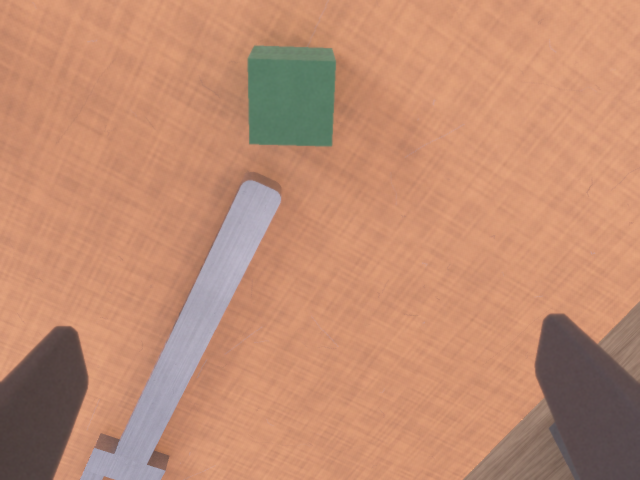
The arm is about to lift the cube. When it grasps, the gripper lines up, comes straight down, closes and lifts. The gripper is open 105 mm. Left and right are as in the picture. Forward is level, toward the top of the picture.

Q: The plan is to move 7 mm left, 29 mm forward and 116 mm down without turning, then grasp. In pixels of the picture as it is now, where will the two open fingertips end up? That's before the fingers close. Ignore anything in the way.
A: (153, 107) and (425, 102)

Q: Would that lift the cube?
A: Yes
